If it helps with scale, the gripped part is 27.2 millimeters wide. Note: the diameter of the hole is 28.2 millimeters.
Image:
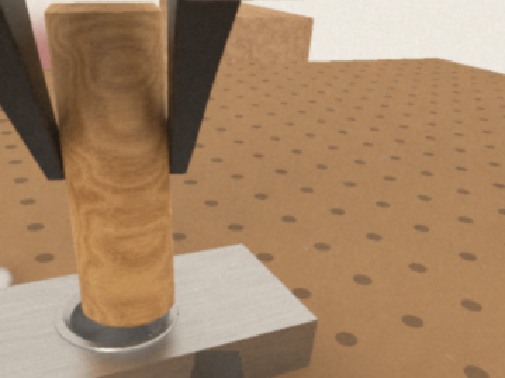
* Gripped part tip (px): (129, 305)
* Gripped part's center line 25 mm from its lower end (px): (122, 228)
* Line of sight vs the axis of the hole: 54°
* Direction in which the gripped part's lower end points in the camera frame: [0.01, 0.91, 0.41]
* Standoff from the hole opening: 3.7 mm
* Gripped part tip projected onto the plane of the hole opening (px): (130, 315)
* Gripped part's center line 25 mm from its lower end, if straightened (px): (127, 231)
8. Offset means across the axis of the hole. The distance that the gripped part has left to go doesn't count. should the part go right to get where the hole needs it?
no
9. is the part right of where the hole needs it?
yes
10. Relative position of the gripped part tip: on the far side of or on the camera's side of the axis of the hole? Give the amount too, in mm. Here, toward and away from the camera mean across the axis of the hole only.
3.5 mm to the camera's side
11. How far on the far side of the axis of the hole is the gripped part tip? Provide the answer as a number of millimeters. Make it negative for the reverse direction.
-3.5
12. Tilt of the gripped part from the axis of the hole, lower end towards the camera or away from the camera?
Towards
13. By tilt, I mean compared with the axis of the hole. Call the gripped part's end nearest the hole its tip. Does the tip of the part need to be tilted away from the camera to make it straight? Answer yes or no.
yes
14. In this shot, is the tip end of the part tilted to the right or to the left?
It's tilted to the right.
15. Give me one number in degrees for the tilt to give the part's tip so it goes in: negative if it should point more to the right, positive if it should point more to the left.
+3°
